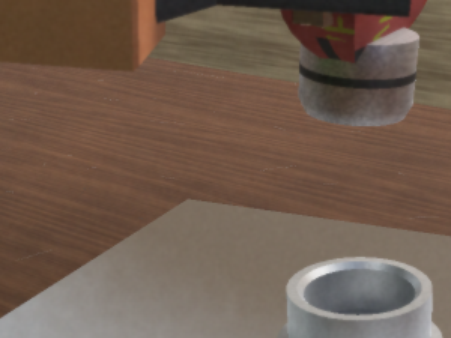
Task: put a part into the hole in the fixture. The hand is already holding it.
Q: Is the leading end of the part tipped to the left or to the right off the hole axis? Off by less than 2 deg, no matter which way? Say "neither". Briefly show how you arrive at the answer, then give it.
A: Leading end at (355, 111)
10 mm back along its center line: (359, 43)
If it were straight, that would be at (354, 43)
The difference has a component of 5.0 px to the right
At about 6.95 px/mm, that's 5.0 / 6.95 = 0.7 mm
Its upper end leans asin(0.7 / 10) = 4° that way, so its leading end points to the left
Final answer: left
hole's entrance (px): (359, 286)
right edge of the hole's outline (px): (415, 286)
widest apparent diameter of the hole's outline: 112 px
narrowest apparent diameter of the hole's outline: 48 px
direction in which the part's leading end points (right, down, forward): [-0.07, 0.90, 0.44]
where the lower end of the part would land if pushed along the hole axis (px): (356, 287)
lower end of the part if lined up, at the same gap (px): (358, 111)
